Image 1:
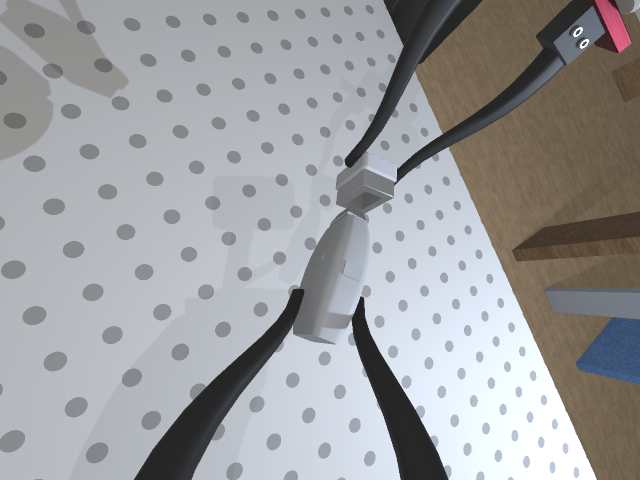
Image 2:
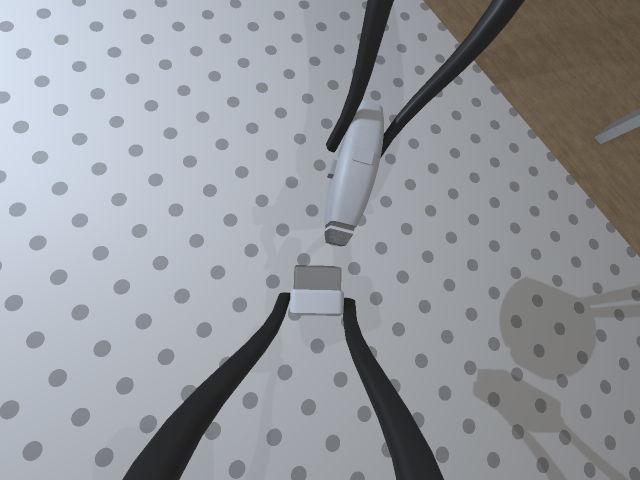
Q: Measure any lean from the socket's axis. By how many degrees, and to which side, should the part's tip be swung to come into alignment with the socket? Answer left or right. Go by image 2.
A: 12 degrees, right
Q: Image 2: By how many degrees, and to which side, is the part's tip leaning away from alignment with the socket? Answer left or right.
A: 12 degrees, left
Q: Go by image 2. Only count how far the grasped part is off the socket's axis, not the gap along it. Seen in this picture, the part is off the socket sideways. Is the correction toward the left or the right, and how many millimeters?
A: Toward the left, 10 mm
